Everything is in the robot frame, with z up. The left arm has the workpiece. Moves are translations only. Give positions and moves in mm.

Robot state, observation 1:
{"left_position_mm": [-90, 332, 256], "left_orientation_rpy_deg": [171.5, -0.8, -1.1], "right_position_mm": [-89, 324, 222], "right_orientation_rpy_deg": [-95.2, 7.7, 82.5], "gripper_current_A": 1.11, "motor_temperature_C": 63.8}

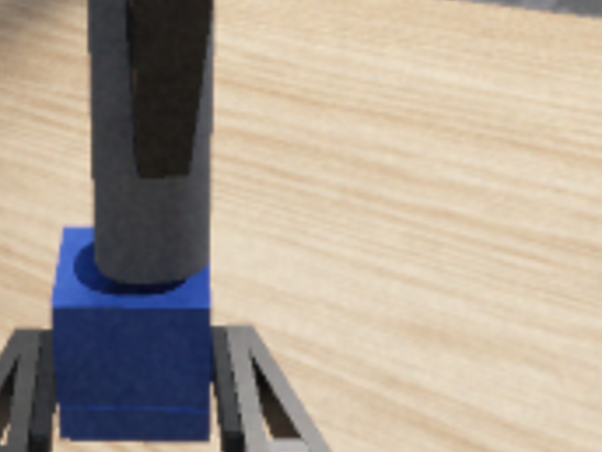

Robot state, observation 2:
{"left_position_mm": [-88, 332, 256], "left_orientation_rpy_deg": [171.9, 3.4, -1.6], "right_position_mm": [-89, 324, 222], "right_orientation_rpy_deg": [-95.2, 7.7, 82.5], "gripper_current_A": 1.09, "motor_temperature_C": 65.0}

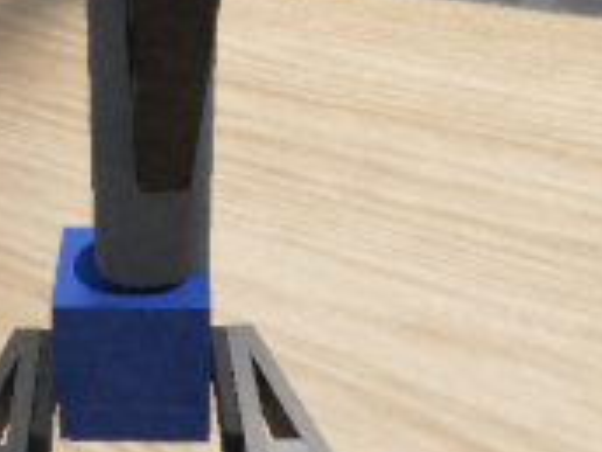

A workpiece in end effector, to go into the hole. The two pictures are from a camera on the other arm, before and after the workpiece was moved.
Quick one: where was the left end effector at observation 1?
[-90, 332, 256]

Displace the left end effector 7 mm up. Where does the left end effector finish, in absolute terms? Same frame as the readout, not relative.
[-88, 332, 263]
